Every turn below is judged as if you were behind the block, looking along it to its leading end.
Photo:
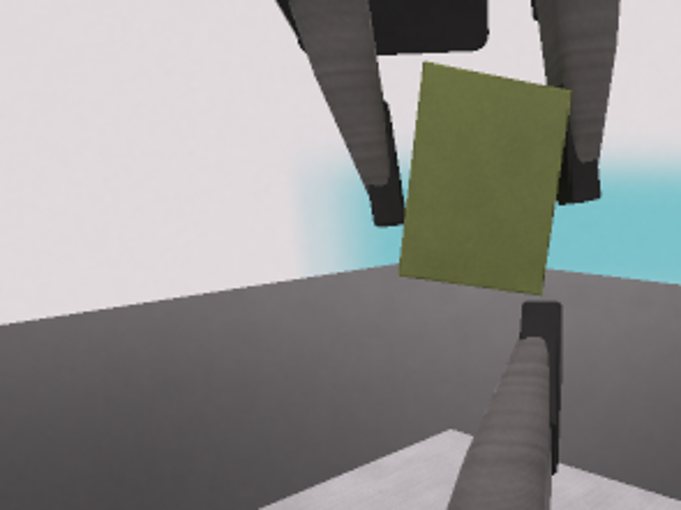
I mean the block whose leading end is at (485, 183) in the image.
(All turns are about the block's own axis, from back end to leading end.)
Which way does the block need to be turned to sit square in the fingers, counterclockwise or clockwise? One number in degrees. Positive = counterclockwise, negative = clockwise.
-16

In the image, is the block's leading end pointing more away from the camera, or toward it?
toward
